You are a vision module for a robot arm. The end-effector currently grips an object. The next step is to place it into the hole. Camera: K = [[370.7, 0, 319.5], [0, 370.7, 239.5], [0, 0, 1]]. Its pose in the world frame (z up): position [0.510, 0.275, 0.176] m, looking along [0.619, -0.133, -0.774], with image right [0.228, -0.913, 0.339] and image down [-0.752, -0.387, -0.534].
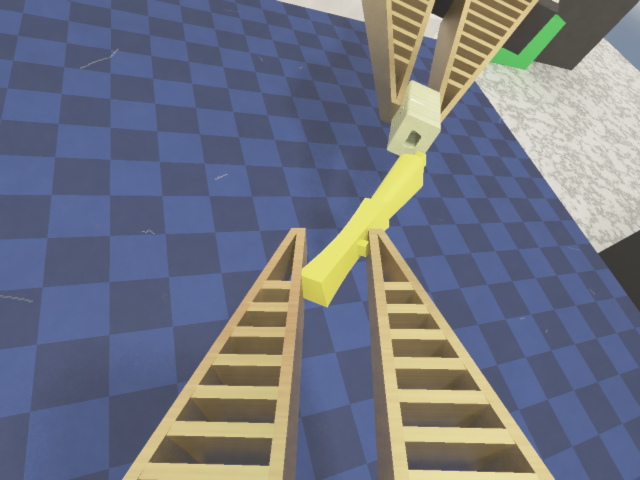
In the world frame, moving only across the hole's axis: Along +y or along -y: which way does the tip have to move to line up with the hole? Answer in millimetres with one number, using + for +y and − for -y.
5.6

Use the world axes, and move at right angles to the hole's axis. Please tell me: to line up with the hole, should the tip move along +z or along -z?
+z

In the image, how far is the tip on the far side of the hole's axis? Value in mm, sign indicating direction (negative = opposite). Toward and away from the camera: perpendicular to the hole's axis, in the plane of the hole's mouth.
6.2

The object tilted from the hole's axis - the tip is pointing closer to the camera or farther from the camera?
Farther

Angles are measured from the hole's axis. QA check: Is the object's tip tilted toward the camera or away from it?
The tip is tilted 5° away from the camera.

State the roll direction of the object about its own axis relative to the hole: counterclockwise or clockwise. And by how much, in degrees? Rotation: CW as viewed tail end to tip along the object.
Counterclockwise, 31°

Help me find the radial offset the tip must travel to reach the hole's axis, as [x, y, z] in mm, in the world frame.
[0.2, 5.6, 4.0]

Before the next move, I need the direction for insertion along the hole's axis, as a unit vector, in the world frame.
[1.00, 0.00, -0.06]

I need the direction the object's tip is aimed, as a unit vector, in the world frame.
[0.94, -0.35, 0.05]

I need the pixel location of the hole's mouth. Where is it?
[412, 140]

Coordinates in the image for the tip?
[421, 158]

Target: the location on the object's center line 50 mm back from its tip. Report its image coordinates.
[339, 257]

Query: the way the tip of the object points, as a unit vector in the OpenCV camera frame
[0.55, -0.59, 0.59]

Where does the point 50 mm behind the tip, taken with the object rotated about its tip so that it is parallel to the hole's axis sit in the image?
[415, 286]

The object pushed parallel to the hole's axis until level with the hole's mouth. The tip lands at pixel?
[421, 157]

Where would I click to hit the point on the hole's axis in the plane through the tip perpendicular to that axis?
[412, 141]

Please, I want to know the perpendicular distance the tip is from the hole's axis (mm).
6.9 mm

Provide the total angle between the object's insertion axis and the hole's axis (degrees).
21°
